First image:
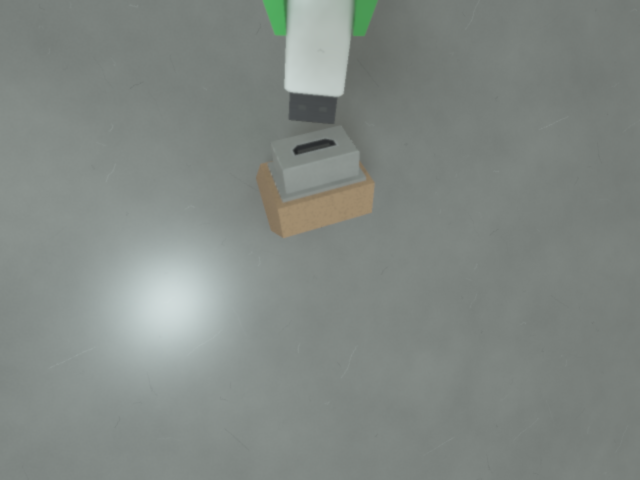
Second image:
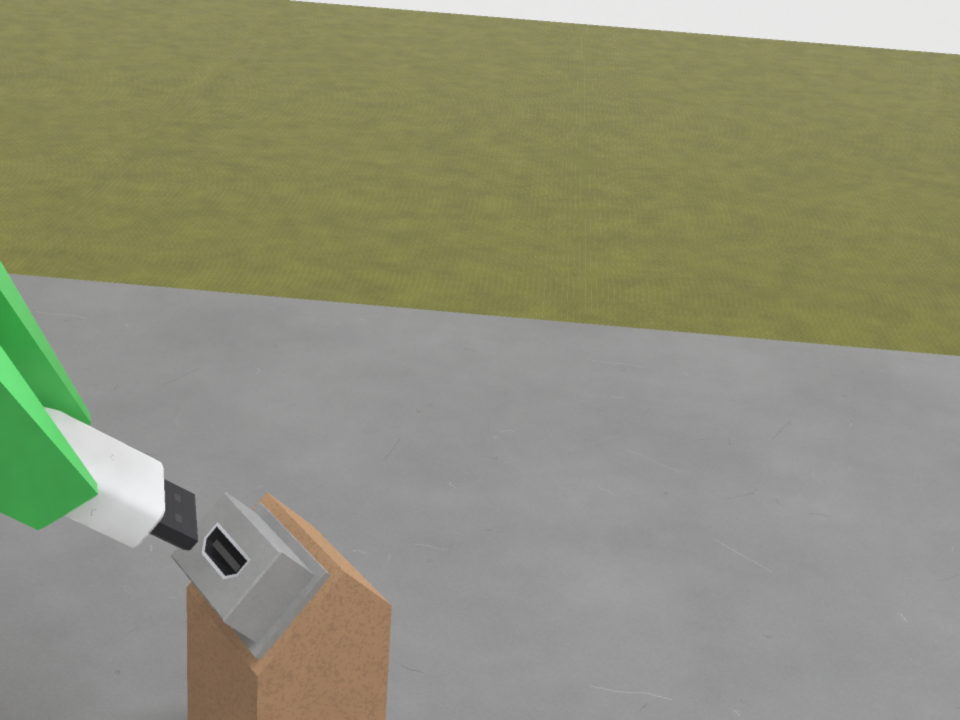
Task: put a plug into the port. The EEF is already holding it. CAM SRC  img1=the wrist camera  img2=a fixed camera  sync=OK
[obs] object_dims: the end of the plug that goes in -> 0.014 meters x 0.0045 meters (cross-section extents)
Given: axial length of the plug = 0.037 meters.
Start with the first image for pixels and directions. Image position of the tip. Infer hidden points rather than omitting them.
(311,119)
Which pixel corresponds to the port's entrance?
(313,146)
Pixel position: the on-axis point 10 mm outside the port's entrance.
(311,119)
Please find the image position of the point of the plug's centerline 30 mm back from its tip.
(320,5)
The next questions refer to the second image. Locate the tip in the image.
(190,525)
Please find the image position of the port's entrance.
(223,553)
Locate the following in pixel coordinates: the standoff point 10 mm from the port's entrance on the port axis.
(187,529)
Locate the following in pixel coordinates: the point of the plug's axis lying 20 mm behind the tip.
(97,480)
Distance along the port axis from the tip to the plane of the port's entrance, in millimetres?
10 mm
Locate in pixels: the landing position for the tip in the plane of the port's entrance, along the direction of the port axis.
(227,550)
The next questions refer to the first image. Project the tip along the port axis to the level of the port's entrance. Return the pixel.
(313,147)
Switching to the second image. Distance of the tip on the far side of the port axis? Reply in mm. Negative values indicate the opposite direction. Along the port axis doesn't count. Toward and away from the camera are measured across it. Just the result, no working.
-1
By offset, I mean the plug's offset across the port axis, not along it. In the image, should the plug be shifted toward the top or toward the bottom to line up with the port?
Toward the bottom
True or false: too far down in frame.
False
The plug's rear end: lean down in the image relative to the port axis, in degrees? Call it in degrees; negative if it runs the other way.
7
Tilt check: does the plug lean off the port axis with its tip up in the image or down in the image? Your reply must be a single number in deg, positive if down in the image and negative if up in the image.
-7
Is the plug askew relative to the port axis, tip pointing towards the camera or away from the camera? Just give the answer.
Towards
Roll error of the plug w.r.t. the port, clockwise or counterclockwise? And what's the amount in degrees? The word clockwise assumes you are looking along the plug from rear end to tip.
Clockwise, 20°
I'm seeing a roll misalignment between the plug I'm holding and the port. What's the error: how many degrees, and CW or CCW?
20° CW
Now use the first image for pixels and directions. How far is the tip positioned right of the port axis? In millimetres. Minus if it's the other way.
0
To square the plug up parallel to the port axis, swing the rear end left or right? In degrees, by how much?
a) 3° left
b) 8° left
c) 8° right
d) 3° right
b
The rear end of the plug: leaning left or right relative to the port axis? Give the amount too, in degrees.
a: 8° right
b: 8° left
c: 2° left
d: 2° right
a
